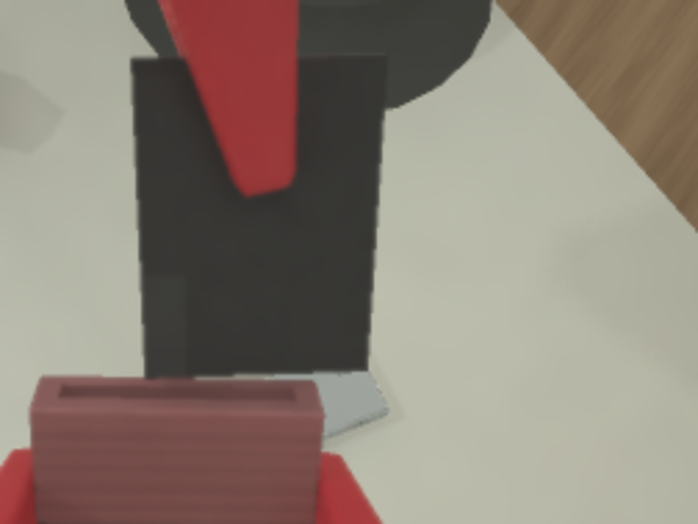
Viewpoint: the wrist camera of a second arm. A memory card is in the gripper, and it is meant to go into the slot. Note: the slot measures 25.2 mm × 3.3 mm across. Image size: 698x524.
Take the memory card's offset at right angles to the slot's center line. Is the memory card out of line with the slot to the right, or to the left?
right

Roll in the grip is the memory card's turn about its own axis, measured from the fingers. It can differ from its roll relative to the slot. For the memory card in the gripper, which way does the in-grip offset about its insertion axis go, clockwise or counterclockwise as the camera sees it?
clockwise

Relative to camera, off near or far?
Far

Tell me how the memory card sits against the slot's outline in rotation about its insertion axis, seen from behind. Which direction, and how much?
Counterclockwise, 2 degrees

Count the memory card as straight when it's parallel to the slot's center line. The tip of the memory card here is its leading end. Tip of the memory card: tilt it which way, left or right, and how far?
2° to the left

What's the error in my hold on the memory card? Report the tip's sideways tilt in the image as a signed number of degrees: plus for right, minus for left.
2°

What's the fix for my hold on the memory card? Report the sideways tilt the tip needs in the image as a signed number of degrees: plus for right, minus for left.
-2°
